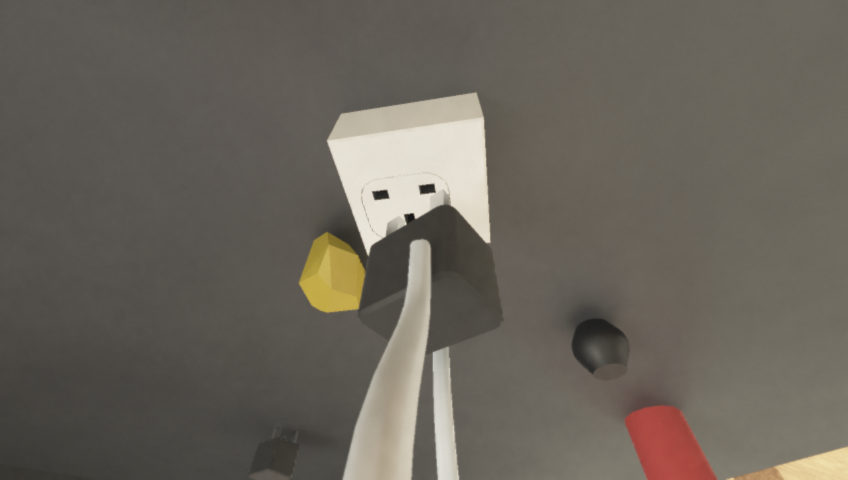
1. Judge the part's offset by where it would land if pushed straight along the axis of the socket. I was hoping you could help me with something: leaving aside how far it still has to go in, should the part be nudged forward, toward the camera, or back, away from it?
back
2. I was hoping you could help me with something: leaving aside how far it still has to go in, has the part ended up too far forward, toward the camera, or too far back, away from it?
forward
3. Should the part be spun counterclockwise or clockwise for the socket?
Clockwise
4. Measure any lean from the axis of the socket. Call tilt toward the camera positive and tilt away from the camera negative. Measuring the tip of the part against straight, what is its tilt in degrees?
+3°
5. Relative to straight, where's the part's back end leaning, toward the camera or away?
It's leaning away from the camera.
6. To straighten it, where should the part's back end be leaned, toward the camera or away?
It should be leaned toward the camera.
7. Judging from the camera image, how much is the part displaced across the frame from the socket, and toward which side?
10.9 mm toward the right
